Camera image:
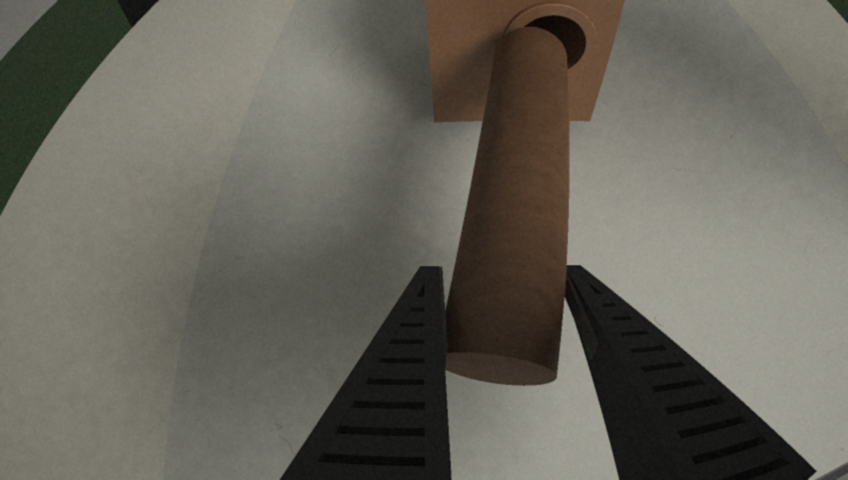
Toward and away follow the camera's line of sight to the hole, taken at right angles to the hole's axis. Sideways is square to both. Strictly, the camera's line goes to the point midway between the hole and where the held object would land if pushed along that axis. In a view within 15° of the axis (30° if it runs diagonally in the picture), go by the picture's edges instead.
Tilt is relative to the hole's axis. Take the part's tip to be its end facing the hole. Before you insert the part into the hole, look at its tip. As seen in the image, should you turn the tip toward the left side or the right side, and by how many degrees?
The left side, 10.9 degrees
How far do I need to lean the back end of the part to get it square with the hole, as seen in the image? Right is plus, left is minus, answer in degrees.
10.9°
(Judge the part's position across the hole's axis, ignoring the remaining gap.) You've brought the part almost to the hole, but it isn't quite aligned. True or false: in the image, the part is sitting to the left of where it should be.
True
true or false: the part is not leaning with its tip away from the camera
false
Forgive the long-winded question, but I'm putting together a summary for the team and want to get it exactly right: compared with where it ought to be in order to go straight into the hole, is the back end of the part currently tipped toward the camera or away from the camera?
Toward
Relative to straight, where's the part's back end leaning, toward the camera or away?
It's leaning toward the camera.
